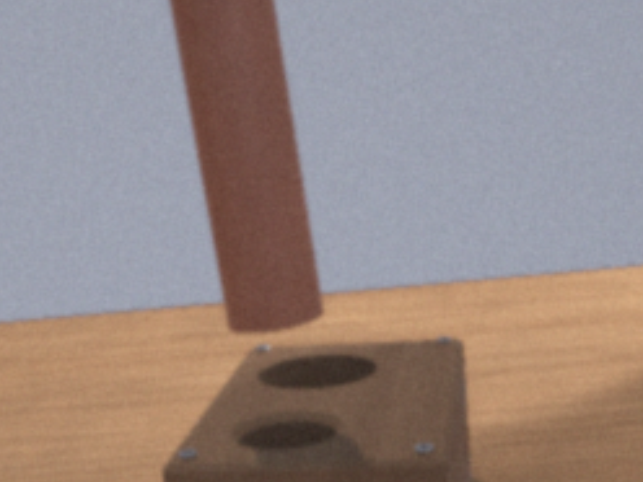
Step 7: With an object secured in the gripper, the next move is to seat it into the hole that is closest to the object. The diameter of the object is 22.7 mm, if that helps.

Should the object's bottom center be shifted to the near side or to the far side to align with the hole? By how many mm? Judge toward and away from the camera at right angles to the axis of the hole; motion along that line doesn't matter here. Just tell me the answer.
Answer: Near side, 0.1 mm

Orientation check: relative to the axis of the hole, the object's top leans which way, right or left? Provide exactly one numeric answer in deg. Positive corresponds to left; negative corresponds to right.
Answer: 4

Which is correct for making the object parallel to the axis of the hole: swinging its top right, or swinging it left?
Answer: Right

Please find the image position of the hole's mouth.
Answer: [287, 429]

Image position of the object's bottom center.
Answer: [276, 319]

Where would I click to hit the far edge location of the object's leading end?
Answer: [275, 308]

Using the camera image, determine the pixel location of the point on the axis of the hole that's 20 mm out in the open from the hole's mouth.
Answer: [279, 349]

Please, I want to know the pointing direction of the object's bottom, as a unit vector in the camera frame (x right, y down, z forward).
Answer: [0.17, 0.95, 0.26]

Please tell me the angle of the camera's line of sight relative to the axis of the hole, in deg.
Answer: 71 deg

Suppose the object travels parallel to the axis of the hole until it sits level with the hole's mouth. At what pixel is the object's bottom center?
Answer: [286, 429]
